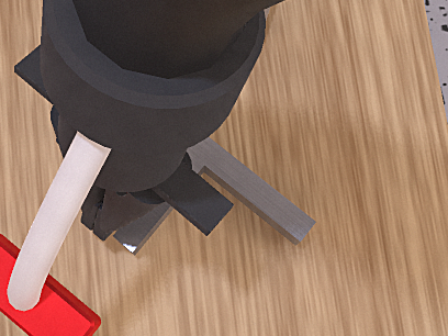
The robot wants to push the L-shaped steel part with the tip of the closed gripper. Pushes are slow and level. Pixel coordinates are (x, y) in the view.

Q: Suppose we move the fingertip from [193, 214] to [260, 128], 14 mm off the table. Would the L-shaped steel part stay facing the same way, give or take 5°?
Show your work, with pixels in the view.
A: In the view, it goes mostly up.
The center of mass is at [210, 194].
The push's line passes through the center of mass.
Pushing up, through the center of mass, slides it with almost no turn.
Answer: Yes
